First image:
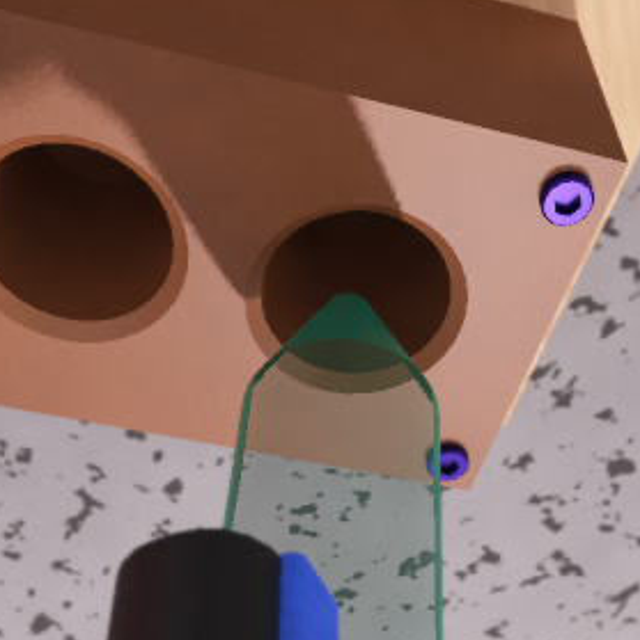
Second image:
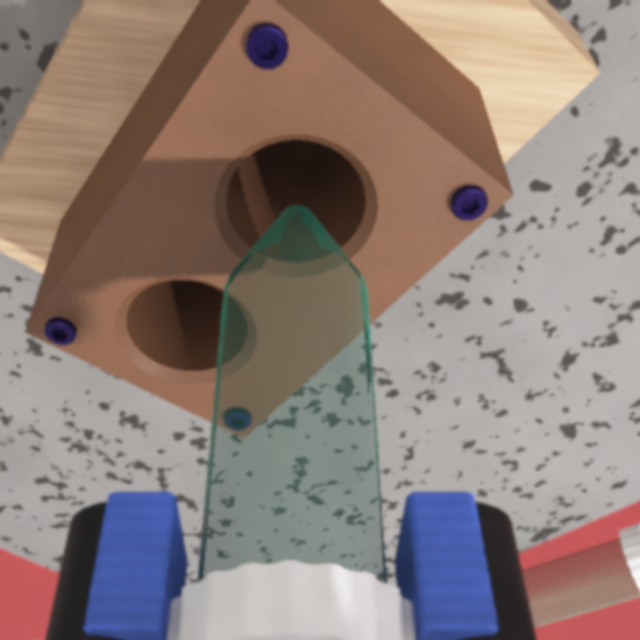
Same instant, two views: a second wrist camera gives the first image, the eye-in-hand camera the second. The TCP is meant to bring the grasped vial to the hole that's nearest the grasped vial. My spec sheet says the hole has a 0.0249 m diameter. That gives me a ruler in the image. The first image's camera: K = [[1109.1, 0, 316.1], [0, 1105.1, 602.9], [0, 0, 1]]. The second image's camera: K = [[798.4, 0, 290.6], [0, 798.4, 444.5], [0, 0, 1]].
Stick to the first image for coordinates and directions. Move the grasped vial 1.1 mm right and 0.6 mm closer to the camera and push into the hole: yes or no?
No. Swing the grasped vial's back end 3° right, pivoting on its tip. Then make that move, and guide it straight in.
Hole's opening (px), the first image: (356, 306)
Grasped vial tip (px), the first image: (347, 312)
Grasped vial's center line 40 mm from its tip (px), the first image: (331, 536)
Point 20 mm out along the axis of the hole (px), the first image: (359, 405)
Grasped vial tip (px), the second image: (296, 218)
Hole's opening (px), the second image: (295, 211)
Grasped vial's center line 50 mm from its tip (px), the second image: (294, 444)
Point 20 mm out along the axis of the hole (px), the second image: (296, 283)
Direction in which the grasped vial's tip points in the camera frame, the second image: [0.01, -0.80, 0.60]
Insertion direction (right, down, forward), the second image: [0.00, -0.76, 0.64]
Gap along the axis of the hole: 0.3 mm
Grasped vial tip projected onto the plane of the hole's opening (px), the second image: (296, 217)
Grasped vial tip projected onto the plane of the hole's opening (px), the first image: (347, 310)

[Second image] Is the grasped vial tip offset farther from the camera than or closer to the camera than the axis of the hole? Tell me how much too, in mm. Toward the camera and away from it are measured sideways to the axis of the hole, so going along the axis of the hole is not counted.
Farther, 1.3 mm

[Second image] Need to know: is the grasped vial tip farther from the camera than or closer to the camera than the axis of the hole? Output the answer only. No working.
Farther
